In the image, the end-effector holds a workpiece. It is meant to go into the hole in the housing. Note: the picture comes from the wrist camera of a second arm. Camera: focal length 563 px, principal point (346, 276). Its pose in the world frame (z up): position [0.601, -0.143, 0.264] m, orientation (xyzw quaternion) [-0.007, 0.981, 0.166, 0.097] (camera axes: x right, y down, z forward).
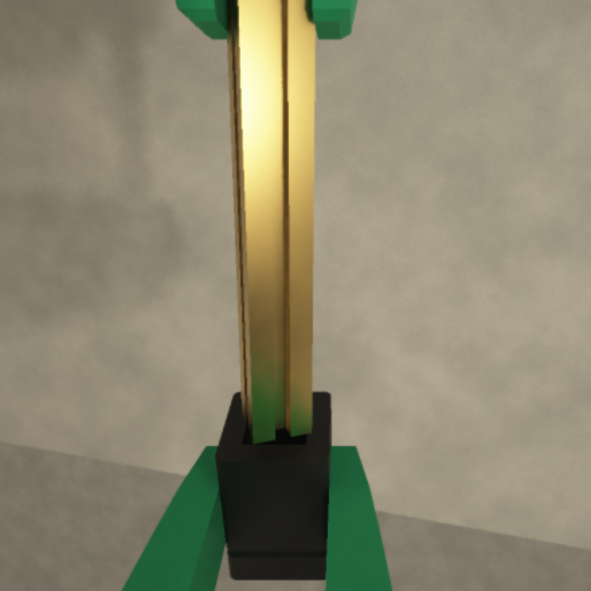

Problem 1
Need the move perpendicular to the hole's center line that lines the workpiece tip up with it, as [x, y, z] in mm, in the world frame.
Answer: [0.5, -0.2, -2.1]
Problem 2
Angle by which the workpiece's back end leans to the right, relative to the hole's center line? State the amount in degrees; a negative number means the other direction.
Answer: 2
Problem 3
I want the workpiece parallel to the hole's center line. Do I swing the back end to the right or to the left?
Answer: Left
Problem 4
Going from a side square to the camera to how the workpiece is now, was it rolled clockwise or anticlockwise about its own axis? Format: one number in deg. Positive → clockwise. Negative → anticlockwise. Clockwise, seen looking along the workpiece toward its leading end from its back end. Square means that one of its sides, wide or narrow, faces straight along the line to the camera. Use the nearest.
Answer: -13
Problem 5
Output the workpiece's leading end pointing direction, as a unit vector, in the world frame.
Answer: [0.05, 1.00, 0.00]
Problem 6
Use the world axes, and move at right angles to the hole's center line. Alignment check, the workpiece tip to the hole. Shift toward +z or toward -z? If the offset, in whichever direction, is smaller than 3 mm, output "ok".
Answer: ok
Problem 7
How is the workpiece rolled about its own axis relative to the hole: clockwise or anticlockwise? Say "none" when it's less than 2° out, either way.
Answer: Anticlockwise
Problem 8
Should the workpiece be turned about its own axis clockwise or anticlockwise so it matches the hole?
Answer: Clockwise
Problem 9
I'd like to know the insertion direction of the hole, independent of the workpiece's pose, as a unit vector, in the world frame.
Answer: [0.04, 0.99, -0.09]
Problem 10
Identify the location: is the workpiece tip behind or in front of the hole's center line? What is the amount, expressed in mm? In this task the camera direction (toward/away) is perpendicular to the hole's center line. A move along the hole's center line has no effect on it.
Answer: In front, 2.2 mm
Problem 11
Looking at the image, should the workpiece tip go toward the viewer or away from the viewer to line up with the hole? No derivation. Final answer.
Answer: Away
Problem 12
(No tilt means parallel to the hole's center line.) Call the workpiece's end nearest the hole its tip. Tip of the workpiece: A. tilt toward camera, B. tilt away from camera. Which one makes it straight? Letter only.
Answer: B
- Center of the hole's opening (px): (277, 423)
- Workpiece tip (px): (275, 421)
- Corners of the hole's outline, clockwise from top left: (251, 404), (309, 404), (306, 444), (241, 444)
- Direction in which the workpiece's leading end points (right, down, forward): [-0.03, 0.94, 0.33]
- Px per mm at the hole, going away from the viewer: 3.6
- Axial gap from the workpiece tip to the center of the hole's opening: 2.1 mm
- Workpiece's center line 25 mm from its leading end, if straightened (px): (267, 292)
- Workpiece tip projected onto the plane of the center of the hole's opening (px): (276, 431)
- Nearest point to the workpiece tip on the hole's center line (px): (276, 413)
